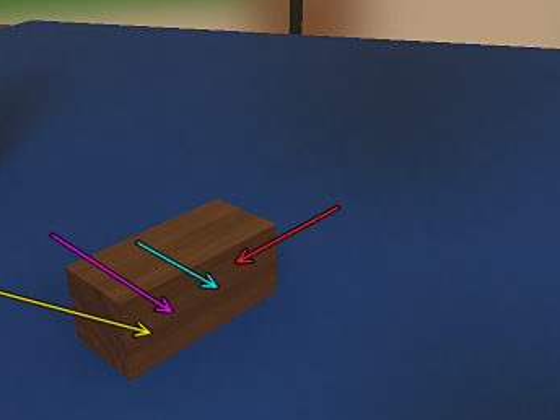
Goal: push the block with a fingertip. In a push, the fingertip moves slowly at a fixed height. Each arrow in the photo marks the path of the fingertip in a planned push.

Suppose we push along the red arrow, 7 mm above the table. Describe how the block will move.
It slides along with almost no turn.
